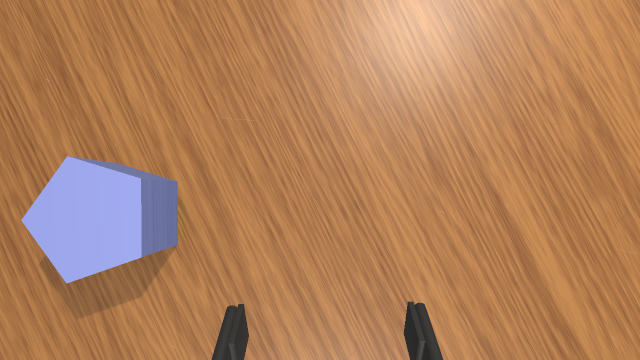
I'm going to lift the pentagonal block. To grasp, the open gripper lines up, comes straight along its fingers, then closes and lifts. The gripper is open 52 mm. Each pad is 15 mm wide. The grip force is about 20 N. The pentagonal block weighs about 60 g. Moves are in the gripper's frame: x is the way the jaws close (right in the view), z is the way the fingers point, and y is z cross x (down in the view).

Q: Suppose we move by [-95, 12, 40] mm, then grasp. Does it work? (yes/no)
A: no

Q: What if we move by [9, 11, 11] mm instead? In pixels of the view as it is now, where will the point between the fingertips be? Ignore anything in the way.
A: [351, 312]

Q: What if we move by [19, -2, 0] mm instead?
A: [385, 312]

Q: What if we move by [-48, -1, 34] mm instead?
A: [207, 252]
